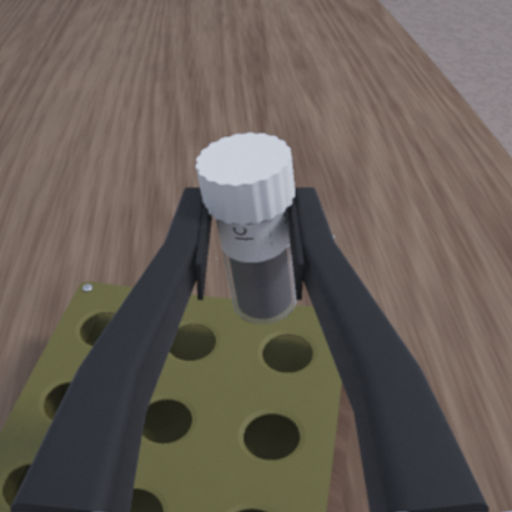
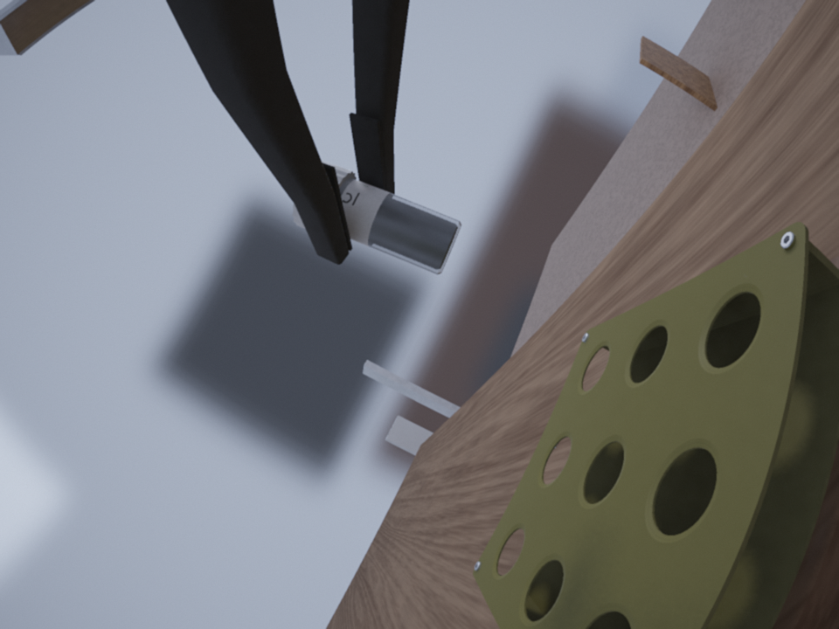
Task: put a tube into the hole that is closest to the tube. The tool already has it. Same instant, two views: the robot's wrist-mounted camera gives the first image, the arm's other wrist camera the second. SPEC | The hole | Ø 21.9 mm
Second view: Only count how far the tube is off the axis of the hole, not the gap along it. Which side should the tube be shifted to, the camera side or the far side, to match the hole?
The far side, 1 mm.

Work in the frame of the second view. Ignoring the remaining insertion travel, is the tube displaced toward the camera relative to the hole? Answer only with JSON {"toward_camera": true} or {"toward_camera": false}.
{"toward_camera": true}

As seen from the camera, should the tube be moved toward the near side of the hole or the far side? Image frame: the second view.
far

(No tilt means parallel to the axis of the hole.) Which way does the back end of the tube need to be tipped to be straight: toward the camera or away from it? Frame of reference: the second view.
The back end needs to be tipped away from the camera.

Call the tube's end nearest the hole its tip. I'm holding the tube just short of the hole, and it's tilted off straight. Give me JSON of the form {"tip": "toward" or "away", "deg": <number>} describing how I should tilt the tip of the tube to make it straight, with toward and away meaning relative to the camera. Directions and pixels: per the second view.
{"tip": "toward", "deg": 2}

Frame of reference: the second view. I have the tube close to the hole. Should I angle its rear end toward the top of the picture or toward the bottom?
Top
